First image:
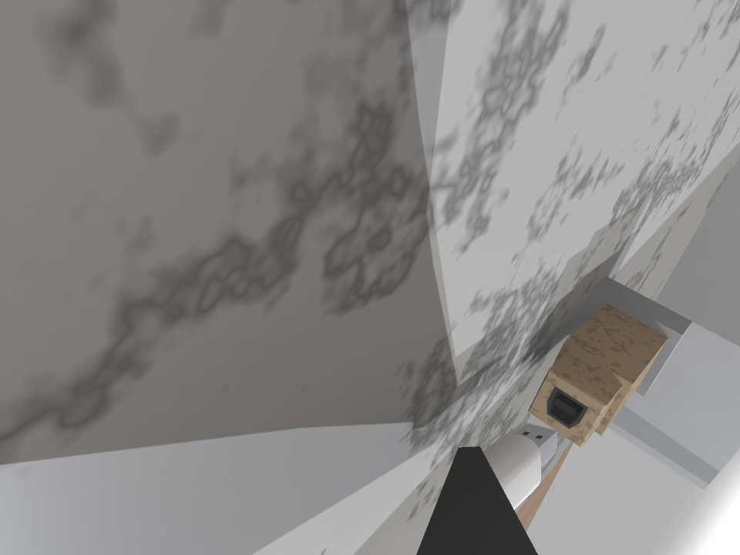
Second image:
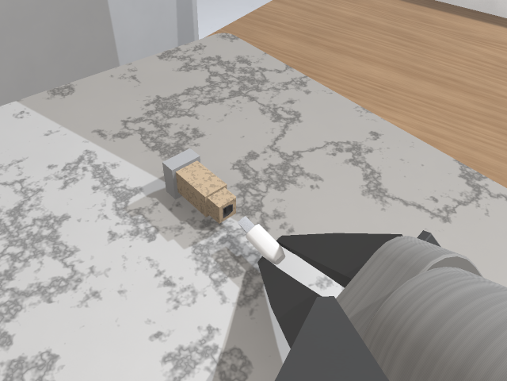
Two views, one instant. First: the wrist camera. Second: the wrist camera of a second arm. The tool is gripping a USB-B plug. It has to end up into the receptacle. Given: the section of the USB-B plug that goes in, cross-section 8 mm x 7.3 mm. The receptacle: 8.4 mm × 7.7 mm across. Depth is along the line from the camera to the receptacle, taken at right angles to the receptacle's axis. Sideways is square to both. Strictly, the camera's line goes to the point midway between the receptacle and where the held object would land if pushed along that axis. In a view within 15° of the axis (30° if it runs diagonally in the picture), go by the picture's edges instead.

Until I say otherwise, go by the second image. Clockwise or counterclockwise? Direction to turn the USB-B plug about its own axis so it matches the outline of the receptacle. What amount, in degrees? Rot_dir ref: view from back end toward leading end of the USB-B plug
26° clockwise
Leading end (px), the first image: (542, 439)
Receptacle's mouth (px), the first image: (564, 409)
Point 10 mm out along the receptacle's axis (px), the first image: (549, 426)
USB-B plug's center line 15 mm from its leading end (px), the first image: (514, 464)
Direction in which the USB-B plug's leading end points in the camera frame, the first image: [0.65, -0.19, 0.74]
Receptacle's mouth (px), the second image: (227, 210)
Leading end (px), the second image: (242, 220)
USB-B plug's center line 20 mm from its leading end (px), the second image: (260, 239)
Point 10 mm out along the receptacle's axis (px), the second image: (236, 218)
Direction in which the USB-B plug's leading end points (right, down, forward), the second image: [-0.62, -0.59, 0.53]
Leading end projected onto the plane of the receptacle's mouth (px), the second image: (228, 209)
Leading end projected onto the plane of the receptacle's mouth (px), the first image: (566, 413)
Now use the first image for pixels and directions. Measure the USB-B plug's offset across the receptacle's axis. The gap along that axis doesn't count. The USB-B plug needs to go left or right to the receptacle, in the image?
Left
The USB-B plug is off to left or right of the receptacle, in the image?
Right
